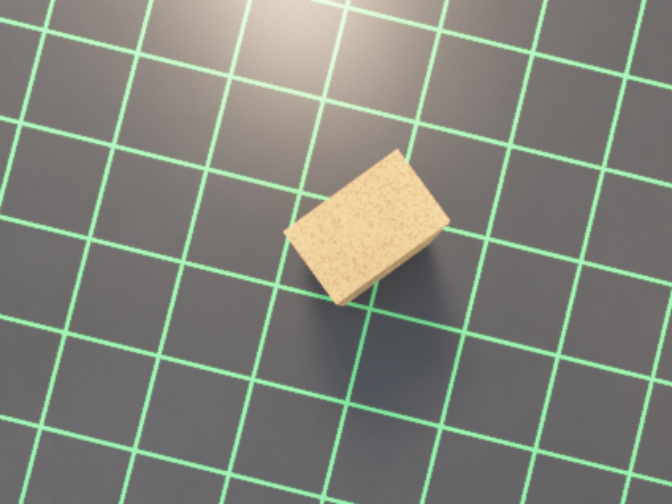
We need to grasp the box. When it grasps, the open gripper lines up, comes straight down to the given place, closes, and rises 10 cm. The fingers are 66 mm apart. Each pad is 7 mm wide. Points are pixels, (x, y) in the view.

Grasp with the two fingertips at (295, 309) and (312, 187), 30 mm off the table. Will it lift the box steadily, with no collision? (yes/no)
no
